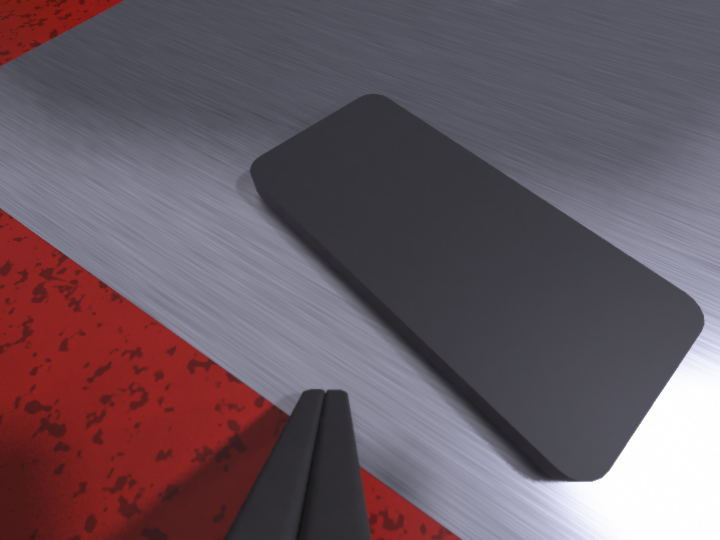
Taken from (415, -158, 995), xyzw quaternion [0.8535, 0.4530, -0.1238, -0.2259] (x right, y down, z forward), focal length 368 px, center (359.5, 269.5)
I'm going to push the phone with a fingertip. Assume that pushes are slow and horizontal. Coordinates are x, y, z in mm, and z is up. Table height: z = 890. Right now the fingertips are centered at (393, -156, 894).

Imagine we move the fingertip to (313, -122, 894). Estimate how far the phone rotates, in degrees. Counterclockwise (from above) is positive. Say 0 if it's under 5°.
-13
